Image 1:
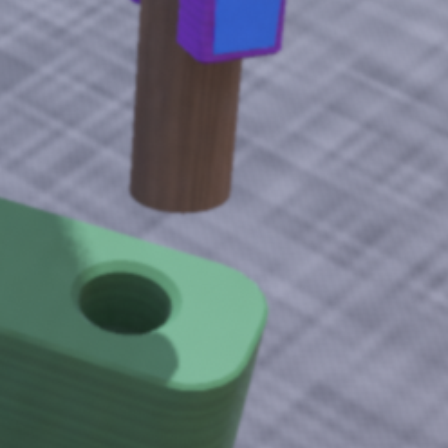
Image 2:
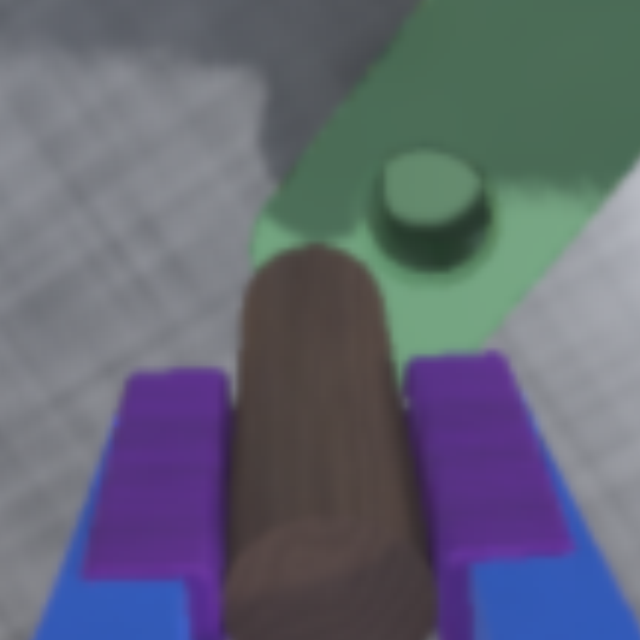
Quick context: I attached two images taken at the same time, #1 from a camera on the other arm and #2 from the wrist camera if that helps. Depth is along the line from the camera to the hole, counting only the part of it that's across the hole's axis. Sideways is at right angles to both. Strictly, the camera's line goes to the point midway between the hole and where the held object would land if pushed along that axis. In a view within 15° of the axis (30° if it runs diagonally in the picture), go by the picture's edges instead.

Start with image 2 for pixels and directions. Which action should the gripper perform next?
Tilt the grasped part's back end 12.2° left and 7.0° away from the camera, pivoting on its tip. Move the grasped part 4.7 mm right and 4.7 mm toward the camera. Then guide it straight in.
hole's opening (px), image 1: [126, 297]
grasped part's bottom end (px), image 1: [179, 191]
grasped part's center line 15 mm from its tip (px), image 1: [187, 82]
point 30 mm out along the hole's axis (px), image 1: [157, 126]
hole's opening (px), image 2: [425, 217]
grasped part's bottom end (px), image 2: [313, 311]
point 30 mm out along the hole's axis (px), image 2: [370, 321]
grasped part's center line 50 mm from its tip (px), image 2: [330, 607]
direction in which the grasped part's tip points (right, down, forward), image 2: [-0.05, -0.25, 0.97]
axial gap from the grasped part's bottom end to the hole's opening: 24.0 mm
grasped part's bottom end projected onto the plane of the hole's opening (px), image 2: [365, 230]
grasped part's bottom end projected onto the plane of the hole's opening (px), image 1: [153, 325]
